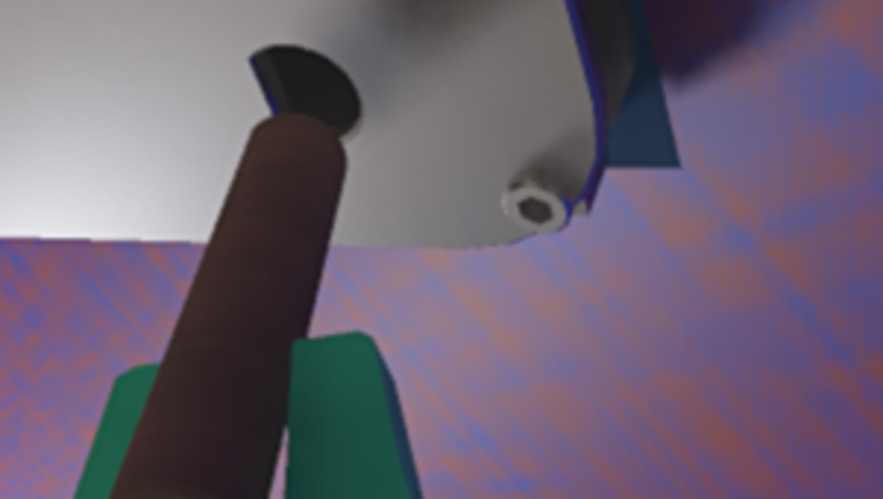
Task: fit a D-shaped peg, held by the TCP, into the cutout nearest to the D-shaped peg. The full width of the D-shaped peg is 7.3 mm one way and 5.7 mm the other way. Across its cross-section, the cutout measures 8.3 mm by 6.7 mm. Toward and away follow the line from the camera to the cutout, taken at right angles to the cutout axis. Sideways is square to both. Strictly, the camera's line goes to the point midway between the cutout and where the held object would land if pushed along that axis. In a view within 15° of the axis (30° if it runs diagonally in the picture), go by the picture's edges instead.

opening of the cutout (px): (302, 97)
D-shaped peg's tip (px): (294, 159)
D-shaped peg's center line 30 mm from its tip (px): (205, 443)
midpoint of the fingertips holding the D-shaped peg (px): (255, 366)
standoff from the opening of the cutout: 3.5 mm
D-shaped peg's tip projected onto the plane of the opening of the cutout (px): (313, 126)
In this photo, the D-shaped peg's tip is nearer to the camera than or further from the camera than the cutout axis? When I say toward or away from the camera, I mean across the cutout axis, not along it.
further
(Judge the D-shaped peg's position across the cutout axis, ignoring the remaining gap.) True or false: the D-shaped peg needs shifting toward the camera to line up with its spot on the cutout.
True
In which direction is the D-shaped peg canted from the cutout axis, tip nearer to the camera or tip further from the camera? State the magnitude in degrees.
further, 21°
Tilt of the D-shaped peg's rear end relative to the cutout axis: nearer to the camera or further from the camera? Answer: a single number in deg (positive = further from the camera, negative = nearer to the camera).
-21
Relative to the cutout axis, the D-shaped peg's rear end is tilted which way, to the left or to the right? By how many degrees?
right, 6°
